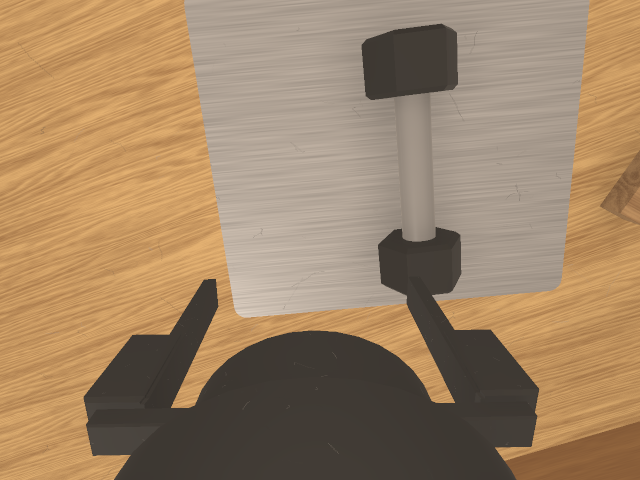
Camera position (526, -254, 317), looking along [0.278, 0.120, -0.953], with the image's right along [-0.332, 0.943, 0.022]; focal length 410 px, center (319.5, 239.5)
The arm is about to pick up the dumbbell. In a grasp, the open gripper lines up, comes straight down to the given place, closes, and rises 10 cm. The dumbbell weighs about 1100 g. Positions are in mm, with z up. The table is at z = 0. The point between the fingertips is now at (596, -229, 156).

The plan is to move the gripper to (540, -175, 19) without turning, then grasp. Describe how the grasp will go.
It's held firmly, and lifts cleanly.

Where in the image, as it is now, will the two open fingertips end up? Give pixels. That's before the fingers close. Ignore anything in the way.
(352, 167) and (463, 166)
